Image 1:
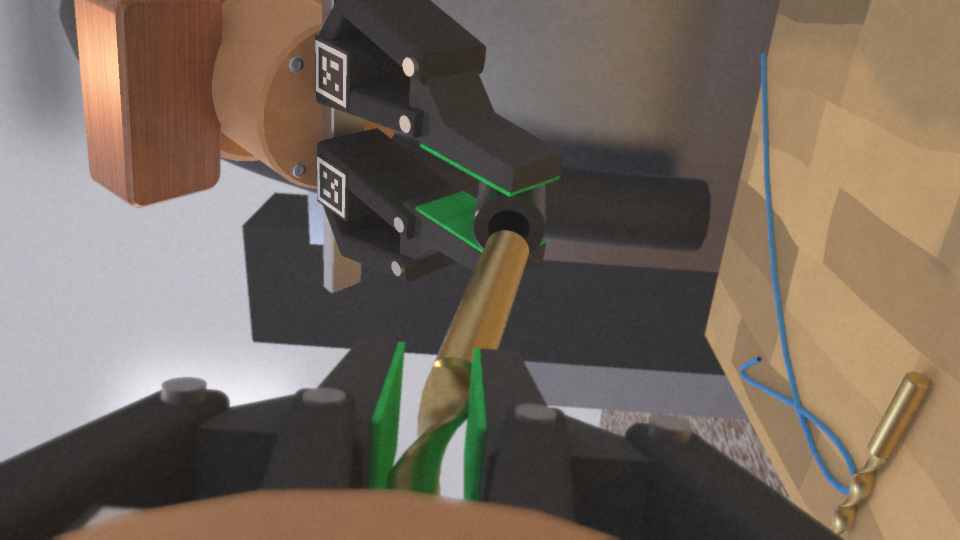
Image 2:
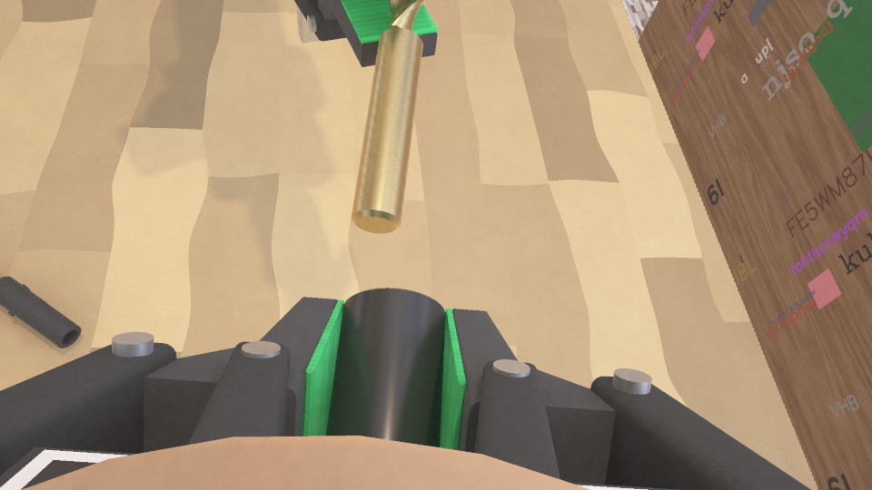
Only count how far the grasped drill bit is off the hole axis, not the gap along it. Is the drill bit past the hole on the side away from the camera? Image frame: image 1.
No

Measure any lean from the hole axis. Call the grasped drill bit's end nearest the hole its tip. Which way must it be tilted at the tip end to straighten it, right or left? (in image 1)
left
